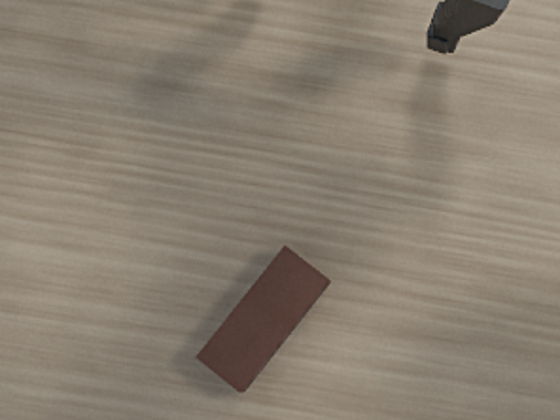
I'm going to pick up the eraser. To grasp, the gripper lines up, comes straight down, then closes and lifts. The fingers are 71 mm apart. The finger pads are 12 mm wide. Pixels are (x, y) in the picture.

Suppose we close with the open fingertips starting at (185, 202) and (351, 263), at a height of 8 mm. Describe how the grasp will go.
A finger catches its edge, and pushes it aside.
